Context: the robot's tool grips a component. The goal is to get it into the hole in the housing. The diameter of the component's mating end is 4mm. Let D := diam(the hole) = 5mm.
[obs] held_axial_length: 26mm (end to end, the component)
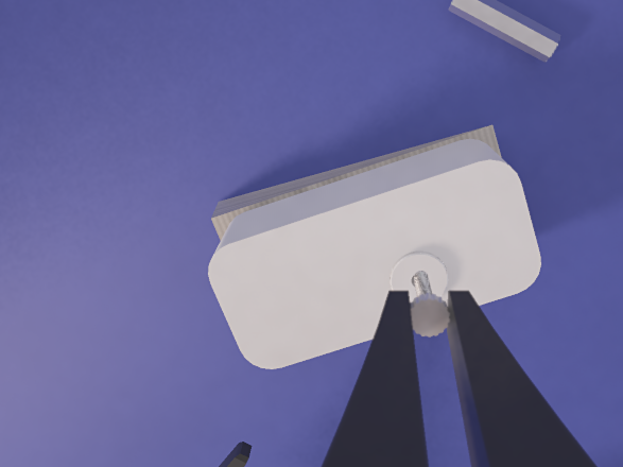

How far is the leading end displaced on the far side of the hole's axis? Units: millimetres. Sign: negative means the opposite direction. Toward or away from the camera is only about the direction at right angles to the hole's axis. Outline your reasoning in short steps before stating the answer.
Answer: Leading end at [420, 277], hole at [419, 280]
Gap along the axis ≈ 26.6 mm
Pushed straight in, it lands at [411, 243]
Its miss has a component of 37.5 px toward the camera
Scale that way ≈ 3.03 px/mm
Offset = 37.5 / 3.03 = 12.4 mm
Final answer: -12.4
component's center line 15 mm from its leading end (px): [425, 298]
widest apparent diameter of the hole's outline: 16 px
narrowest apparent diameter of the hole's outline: 15 px
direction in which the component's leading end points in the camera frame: [0.00, -0.29, 0.96]
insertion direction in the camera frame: [-0.04, -0.32, 0.95]
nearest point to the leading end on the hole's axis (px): [429, 318]
